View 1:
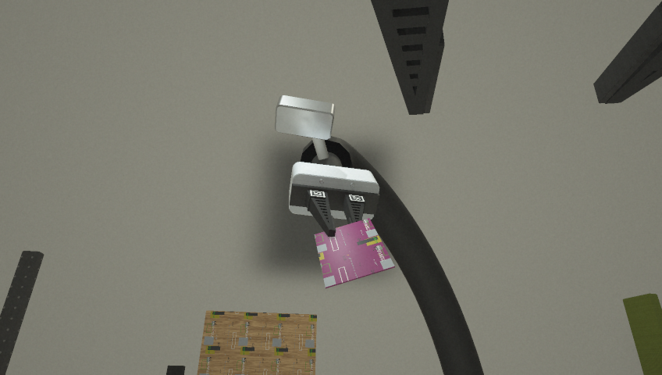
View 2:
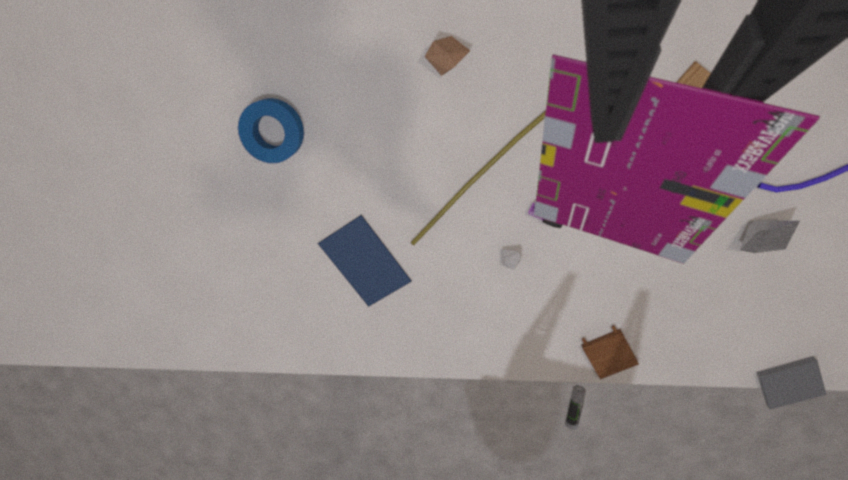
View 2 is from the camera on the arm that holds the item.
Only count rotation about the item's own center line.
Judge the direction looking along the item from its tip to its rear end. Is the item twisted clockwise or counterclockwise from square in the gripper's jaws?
counterclockwise
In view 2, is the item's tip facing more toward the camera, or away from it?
away
